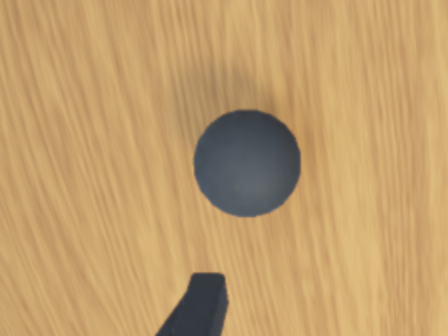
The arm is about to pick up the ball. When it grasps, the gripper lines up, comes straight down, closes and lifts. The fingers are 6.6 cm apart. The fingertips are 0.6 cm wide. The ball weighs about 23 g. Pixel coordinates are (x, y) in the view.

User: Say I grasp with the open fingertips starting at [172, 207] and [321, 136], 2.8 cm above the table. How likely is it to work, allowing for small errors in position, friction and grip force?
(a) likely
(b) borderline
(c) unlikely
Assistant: b
